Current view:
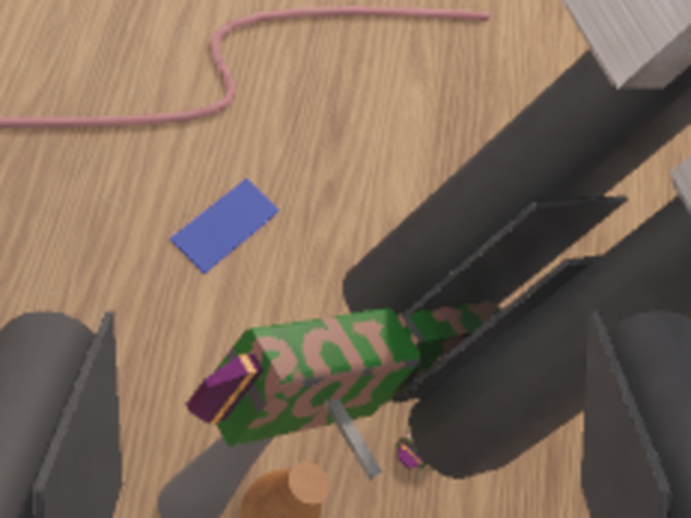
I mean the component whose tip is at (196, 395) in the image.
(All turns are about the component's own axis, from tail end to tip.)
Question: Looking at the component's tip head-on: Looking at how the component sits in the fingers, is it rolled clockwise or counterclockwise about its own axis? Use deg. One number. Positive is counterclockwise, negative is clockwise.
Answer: 8
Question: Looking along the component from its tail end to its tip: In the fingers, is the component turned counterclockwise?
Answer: No
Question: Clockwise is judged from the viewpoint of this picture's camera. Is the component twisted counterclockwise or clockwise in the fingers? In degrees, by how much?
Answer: Counterclockwise, 8 deg
